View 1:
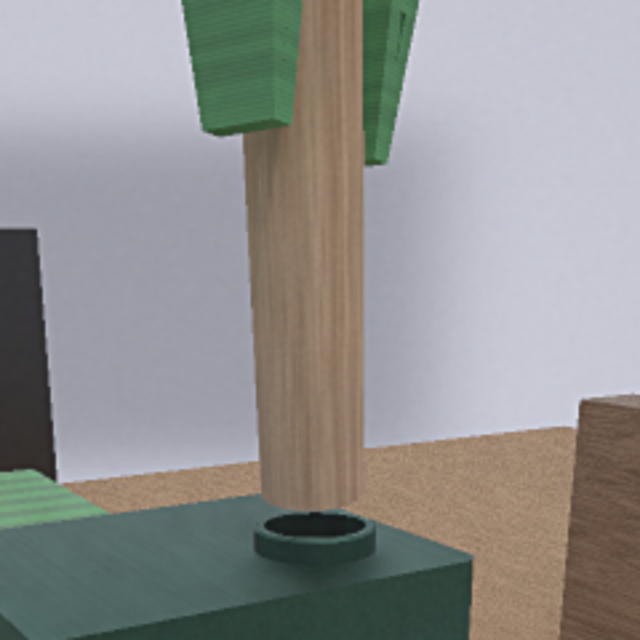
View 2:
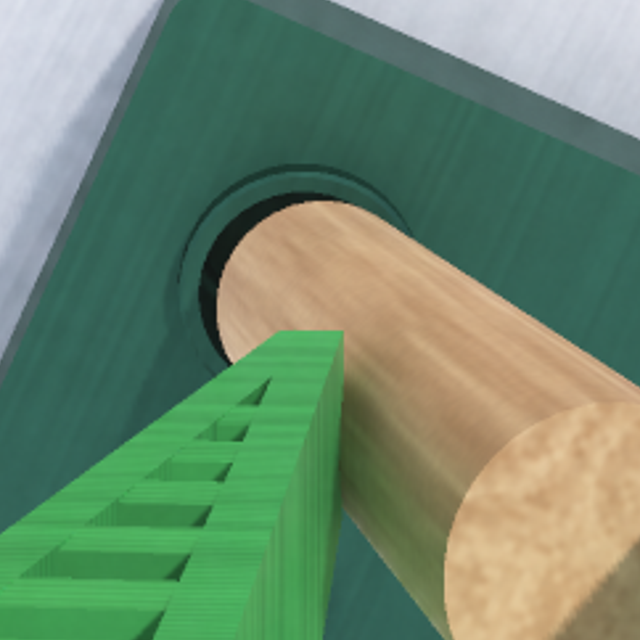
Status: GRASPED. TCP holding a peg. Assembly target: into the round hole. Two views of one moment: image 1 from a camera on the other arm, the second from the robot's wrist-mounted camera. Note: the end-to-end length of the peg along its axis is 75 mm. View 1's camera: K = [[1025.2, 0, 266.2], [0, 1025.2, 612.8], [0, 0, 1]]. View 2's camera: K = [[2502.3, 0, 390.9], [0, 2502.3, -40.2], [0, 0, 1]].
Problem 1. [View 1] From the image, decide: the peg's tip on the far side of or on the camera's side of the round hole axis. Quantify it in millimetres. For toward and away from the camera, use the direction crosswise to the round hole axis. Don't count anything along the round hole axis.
camera's side, 1.2 mm
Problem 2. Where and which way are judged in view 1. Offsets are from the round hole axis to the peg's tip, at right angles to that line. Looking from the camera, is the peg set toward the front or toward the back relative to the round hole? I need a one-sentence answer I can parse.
It is set toward the front.
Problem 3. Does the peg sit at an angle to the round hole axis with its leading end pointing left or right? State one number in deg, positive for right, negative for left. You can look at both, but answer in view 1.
+2
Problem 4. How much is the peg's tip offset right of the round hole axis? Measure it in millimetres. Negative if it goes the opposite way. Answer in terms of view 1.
-0.3
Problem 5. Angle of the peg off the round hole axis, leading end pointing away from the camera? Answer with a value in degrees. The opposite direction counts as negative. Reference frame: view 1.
+9
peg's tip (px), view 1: (312, 491)
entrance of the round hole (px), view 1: (314, 524)
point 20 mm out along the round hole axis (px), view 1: (315, 397)
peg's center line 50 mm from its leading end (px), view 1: (302, 140)
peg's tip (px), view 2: (320, 305)
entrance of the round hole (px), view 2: (302, 294)
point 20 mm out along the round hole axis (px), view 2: (312, 356)
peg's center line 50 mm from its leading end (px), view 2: (478, 451)
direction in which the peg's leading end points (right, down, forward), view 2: [-0.21, -0.03, 0.98]
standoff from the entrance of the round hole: 5.6 mm
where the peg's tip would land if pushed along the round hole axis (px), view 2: (317, 289)
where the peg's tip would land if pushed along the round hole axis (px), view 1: (312, 526)
